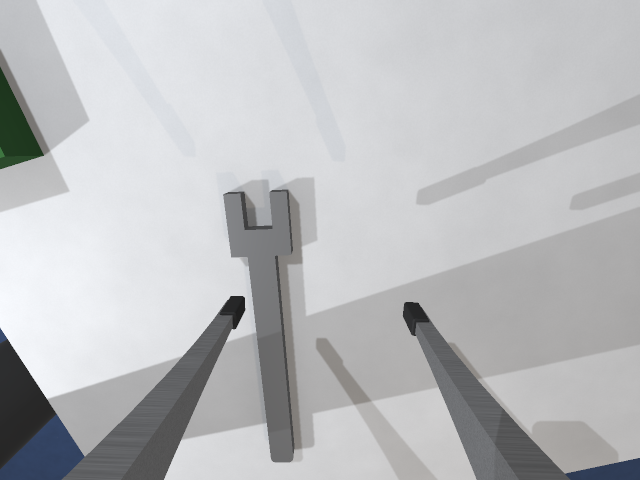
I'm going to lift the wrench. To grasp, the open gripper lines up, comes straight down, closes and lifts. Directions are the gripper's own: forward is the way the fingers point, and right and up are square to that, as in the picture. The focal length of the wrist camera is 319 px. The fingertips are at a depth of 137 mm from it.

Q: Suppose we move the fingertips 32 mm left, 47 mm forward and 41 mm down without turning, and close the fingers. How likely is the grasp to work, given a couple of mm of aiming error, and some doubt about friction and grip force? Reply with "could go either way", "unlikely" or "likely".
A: could go either way
